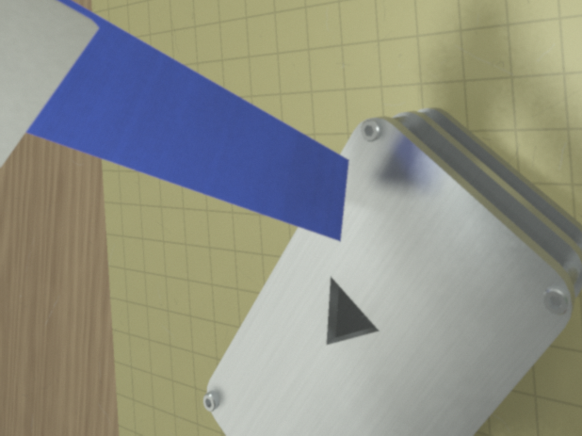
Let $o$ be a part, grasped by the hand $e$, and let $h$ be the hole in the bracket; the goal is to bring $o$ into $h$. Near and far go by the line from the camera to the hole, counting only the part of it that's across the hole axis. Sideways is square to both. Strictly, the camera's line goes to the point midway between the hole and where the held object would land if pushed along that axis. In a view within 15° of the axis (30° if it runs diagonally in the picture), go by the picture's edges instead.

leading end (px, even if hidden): (328, 205)
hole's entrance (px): (344, 317)
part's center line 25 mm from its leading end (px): (253, 173)
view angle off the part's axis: 46.3°
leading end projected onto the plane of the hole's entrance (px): (365, 190)
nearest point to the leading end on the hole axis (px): (307, 346)
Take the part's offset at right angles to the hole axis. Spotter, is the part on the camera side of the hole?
Yes
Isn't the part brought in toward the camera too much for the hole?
Yes
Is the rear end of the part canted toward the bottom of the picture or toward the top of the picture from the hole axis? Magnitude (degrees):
29.3° up
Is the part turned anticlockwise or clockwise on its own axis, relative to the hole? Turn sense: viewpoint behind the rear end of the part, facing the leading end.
clockwise
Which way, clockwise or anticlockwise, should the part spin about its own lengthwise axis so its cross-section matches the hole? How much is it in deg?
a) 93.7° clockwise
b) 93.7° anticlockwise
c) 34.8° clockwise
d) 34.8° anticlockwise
d
